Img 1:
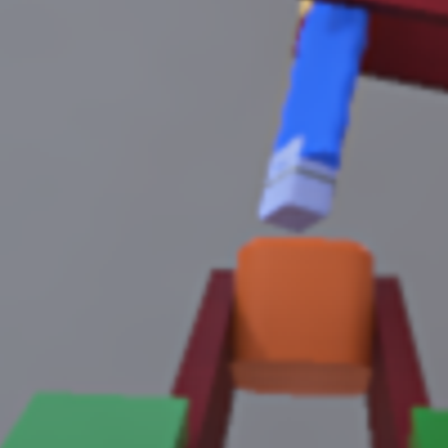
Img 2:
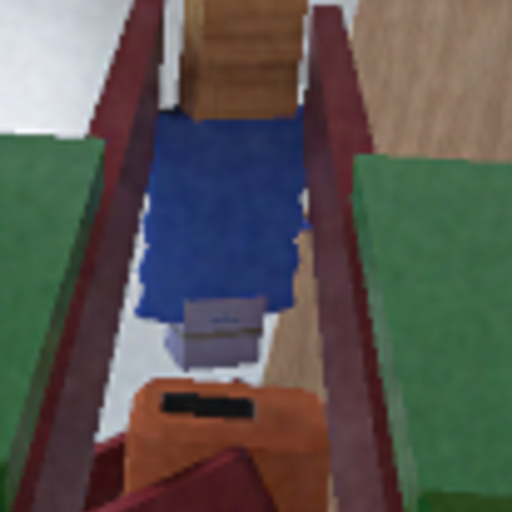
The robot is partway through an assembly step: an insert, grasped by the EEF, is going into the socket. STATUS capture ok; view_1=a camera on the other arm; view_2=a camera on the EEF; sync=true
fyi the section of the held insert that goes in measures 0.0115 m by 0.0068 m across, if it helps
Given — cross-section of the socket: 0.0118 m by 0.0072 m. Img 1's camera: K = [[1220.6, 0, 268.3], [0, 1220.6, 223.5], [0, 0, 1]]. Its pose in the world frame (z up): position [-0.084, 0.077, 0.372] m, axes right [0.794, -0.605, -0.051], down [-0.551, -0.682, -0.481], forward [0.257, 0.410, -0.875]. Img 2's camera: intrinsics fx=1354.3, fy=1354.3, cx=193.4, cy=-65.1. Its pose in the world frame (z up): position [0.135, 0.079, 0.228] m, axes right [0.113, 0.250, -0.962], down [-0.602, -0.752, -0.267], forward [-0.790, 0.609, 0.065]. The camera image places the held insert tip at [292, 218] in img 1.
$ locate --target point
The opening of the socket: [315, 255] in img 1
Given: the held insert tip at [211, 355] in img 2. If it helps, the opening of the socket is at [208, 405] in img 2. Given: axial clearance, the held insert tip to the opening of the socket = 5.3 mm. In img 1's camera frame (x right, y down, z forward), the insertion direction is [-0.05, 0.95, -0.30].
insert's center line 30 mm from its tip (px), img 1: [333, 29]
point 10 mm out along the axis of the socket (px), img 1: [318, 187]
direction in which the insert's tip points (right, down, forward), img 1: [-0.20, 0.93, -0.31]
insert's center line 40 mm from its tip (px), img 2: [240, 62]
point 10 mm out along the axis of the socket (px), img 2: [214, 329]
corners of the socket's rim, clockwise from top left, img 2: [164, 391], [253, 399], [254, 420], [160, 412]
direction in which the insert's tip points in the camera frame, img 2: [-0.09, 0.98, 0.20]
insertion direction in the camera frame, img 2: [-0.07, 1.00, 0.04]
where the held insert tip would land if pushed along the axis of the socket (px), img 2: [208, 396]
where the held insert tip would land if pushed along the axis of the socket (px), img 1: [291, 254]
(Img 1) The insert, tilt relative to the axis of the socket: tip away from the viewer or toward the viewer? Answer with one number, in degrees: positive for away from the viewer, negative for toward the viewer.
-1.1
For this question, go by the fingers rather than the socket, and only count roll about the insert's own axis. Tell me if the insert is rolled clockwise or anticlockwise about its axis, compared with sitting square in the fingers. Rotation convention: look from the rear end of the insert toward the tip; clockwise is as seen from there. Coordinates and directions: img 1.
anticlockwise
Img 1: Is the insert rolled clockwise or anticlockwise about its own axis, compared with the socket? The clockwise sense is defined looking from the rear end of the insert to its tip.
anticlockwise
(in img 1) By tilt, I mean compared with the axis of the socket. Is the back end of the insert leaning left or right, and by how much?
Right, 9.1°
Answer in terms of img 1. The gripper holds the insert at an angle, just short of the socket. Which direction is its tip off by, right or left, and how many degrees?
Left, 9.1 degrees
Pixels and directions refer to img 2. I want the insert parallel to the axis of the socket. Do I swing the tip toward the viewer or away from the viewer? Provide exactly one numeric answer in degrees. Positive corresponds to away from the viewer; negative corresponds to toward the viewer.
-9.1
